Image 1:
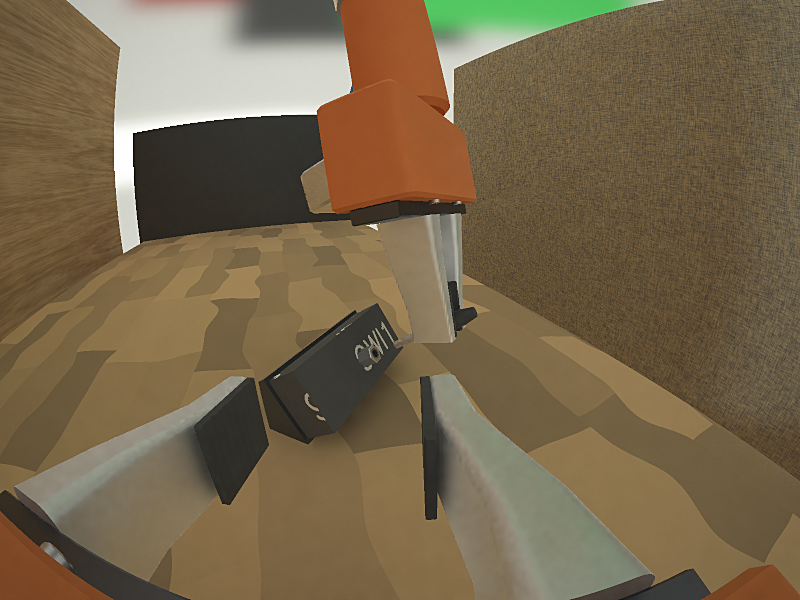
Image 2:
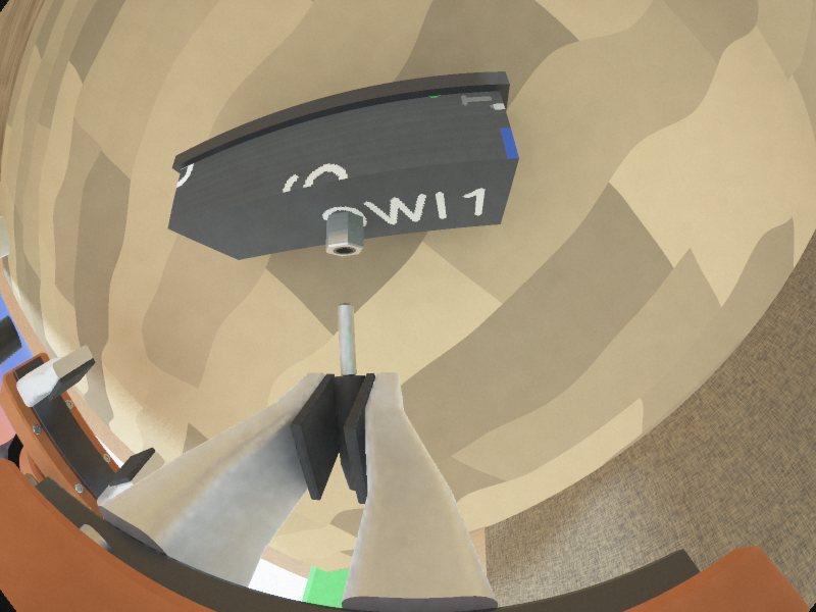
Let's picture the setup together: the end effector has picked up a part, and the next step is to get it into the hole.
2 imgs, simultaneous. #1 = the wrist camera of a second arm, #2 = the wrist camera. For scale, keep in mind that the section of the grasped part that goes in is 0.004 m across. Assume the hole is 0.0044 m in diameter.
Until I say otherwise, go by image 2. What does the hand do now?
It's lined up and straight, so guide it straight in.
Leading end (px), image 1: (395, 345)
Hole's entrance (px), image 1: (375, 353)
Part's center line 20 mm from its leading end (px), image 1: (426, 332)
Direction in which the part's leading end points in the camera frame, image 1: [-0.80, 0.39, 0.47]
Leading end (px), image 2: (345, 303)
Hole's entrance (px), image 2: (344, 250)
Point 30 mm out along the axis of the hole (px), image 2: (348, 368)
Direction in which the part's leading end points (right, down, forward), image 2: [-0.07, -0.98, 0.16]
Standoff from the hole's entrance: 14.0 mm
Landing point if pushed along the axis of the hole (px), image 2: (344, 250)
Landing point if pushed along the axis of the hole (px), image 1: (375, 353)
